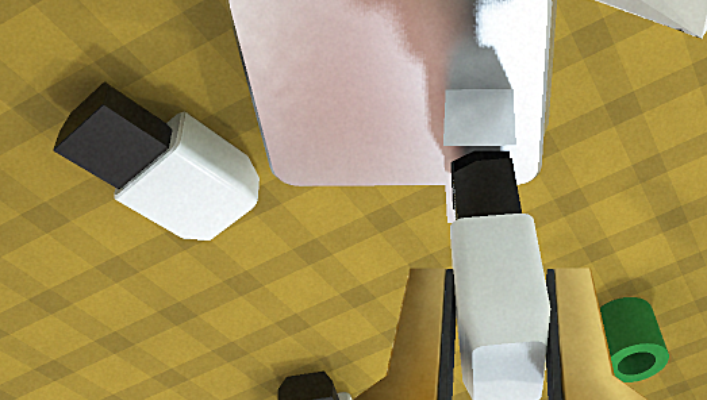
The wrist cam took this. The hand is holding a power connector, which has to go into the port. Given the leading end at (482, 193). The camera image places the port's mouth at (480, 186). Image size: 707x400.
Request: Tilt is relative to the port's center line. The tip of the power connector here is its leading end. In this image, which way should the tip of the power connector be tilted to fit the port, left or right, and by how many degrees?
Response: Right, 5.4 degrees
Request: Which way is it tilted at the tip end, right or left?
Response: left
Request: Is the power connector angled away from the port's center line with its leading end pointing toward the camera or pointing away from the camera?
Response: toward
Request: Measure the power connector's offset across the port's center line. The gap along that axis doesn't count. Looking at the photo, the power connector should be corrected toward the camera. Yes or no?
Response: No
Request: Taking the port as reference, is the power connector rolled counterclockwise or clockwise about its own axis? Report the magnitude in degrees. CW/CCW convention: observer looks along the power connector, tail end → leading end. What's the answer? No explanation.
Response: counterclockwise, 0.6 degrees
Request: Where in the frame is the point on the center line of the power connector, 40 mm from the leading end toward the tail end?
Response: (506, 359)
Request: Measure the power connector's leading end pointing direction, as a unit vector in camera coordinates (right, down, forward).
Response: [-0.11, -0.77, 0.63]
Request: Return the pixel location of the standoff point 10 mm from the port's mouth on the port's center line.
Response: (480, 218)
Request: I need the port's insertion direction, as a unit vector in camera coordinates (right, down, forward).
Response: [-0.02, -0.74, 0.67]
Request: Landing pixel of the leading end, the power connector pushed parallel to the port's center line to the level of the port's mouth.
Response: (482, 166)
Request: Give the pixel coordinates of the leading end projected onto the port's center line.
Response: (480, 213)
